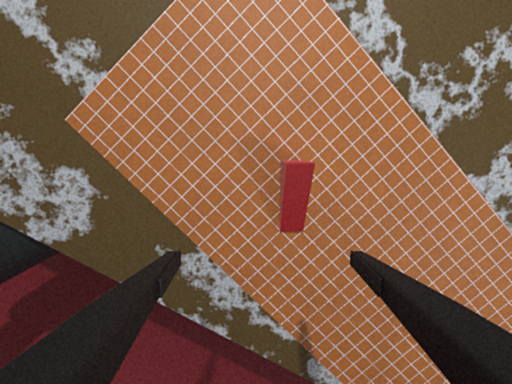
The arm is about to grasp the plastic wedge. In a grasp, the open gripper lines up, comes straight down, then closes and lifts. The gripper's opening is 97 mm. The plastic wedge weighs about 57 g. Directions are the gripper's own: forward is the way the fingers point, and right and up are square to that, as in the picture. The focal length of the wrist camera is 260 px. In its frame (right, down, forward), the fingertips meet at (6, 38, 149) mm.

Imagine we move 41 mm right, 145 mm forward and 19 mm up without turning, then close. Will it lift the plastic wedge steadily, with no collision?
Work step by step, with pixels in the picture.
Open fingertips: (251, 187) and (337, 187)
Their height above the table: 18 mm
Way in: clear.
The fingers overlap it by 17 mm from their tips.
Width at the pads: 28 mm
Once gripped, the pads press on it head-on.
Weight: about 57 g
Center of mass: (294, 188), 1 mm horizontally from the middle of where it's gripped
The pads can hold that.
Answer: Yes

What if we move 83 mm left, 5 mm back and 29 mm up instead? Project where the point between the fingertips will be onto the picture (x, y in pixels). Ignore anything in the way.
(111, 210)

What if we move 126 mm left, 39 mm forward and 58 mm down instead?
(93, 309)
